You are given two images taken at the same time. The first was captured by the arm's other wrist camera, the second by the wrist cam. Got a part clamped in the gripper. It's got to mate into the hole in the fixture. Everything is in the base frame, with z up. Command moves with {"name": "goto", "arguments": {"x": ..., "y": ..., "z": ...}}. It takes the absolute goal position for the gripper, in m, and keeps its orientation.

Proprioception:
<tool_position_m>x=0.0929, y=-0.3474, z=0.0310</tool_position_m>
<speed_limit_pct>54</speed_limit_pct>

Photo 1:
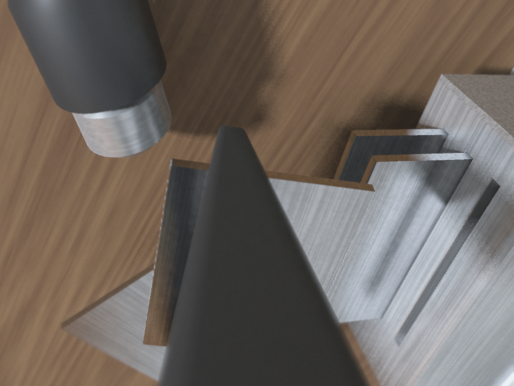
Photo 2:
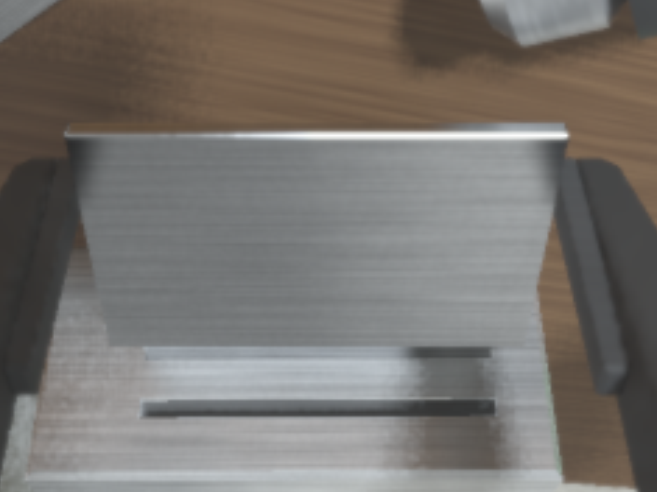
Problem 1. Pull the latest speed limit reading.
54%
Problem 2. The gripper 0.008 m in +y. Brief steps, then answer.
Now at x=0.0929, y=-0.3474, z=0.0310
Move by x=0.0000, y=0.0080, z=0.0000
x: 0.0929 + 0.0000 = 0.0929
y: -0.3474 + 0.0080 = -0.3394
z: 0.0310 + 0.0000 = 0.0310
Answer: {"name": "goto", "arguments": {"x": 0.0929, "y": -0.3394, "z": 0.0310}}
